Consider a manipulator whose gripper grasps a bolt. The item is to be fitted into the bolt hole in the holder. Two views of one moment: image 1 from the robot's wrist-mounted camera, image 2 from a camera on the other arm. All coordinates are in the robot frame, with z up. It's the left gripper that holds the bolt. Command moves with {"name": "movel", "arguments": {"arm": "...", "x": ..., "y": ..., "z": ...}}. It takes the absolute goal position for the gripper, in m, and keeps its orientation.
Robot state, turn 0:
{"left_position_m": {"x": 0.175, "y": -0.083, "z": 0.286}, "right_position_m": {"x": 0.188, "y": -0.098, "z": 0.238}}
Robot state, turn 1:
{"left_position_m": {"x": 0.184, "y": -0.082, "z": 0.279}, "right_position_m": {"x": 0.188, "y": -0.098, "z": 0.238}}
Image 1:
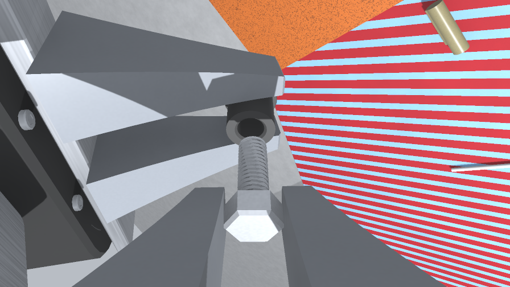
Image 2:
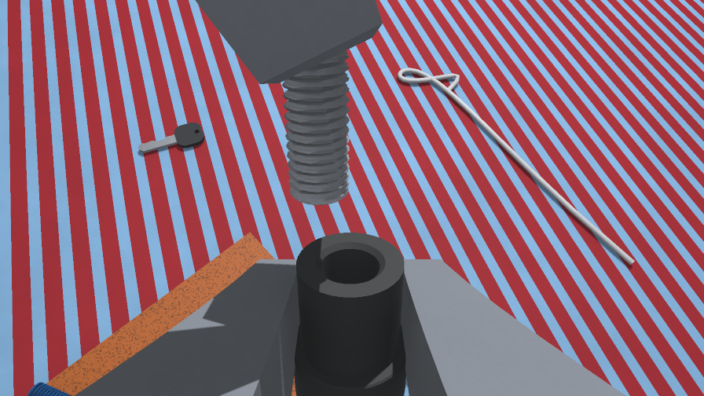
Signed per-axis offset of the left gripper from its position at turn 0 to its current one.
{"x": 0.009, "y": 0.001, "z": -0.007}

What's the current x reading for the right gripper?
0.188 m
